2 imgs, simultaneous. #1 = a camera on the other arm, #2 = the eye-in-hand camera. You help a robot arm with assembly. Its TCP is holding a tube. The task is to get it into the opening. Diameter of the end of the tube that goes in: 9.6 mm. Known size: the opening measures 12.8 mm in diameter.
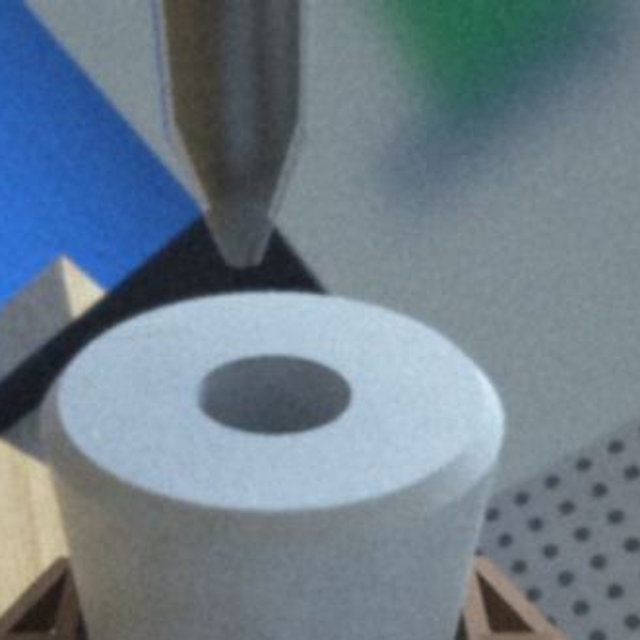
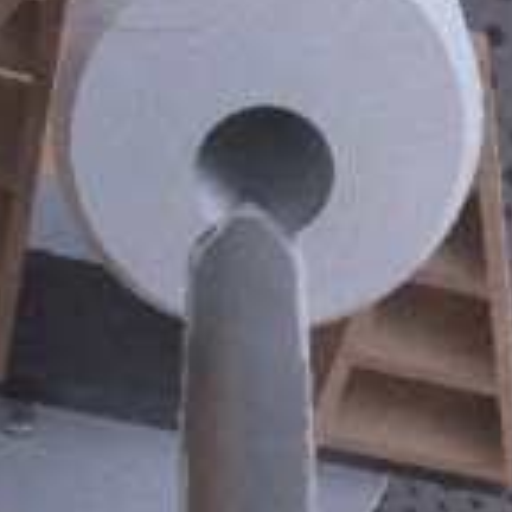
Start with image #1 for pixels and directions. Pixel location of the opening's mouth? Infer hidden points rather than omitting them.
[273, 392]
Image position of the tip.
[243, 260]
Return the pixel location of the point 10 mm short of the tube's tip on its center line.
[236, 106]
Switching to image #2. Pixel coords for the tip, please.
[245, 214]
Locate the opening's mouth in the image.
[263, 176]
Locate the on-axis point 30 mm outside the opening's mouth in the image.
[277, 367]
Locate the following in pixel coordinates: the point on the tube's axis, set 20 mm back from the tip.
[246, 354]
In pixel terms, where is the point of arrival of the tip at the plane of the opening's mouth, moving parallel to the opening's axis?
[242, 157]
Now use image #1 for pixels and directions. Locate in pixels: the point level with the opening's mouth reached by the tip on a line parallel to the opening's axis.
[246, 384]
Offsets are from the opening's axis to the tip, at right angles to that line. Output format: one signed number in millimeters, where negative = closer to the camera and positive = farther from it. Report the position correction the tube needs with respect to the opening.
-1.3
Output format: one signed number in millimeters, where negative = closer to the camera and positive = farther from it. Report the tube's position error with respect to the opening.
1.3
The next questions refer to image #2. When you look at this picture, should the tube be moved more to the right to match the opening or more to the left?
right
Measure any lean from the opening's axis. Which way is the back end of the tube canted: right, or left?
It's canted left.
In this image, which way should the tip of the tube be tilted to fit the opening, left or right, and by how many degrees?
Left, 2 degrees
